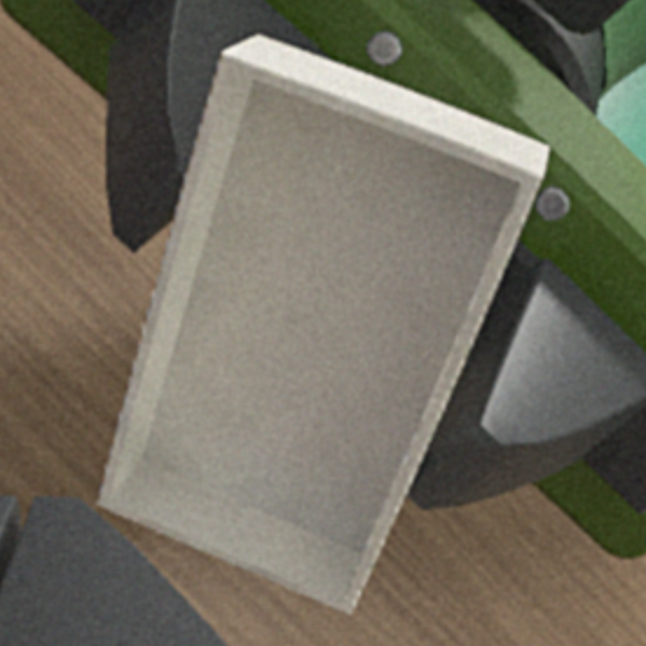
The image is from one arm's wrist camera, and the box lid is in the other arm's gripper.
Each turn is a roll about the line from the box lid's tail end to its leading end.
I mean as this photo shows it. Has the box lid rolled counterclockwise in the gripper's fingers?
yes
